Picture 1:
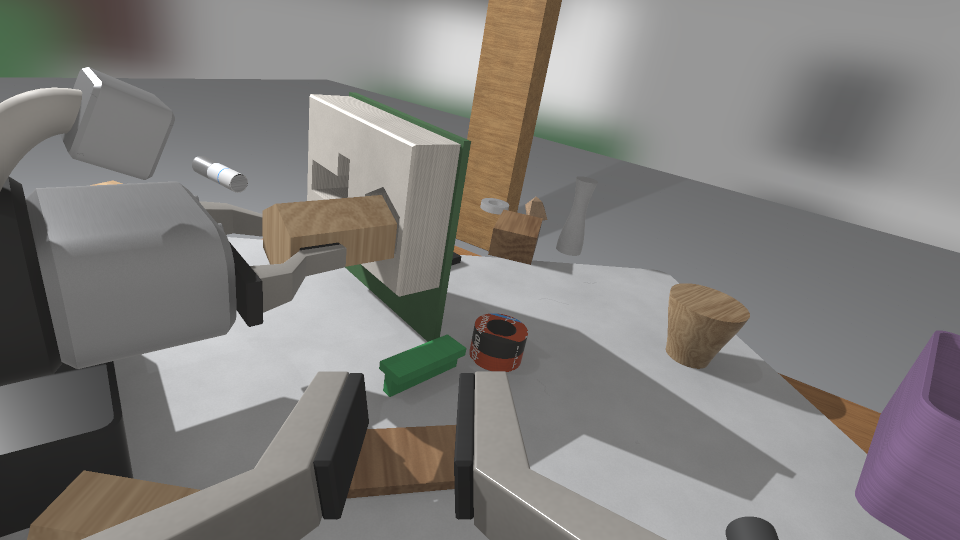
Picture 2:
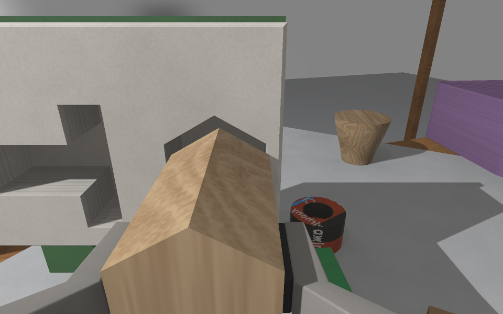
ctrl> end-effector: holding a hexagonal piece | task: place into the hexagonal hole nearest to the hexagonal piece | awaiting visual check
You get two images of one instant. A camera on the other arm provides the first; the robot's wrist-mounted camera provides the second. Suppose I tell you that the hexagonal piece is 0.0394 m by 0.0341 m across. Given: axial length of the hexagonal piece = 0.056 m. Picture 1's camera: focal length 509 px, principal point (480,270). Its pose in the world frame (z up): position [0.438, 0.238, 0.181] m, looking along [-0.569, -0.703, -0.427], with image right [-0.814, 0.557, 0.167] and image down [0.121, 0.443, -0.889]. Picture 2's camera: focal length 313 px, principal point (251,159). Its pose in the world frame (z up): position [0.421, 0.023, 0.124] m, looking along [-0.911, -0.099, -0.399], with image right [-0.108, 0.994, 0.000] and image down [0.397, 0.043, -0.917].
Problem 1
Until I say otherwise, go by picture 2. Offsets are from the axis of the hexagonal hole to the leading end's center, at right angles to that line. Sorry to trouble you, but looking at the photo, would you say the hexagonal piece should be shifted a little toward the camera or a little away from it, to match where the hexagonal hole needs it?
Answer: toward
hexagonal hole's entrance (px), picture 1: (380,223)
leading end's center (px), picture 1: (378,229)
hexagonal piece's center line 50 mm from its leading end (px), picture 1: (288,241)
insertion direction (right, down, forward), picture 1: [0.75, -0.17, 0.64]
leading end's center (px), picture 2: (221,180)
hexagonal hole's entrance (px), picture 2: (216,171)
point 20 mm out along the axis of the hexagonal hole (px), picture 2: (210,200)
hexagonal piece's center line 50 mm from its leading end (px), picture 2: (200,286)
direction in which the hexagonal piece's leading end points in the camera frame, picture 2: [0.00, -0.40, 0.92]
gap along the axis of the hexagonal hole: 2 mm
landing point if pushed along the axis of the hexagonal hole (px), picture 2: (221,178)
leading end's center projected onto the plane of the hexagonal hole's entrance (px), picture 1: (381,228)
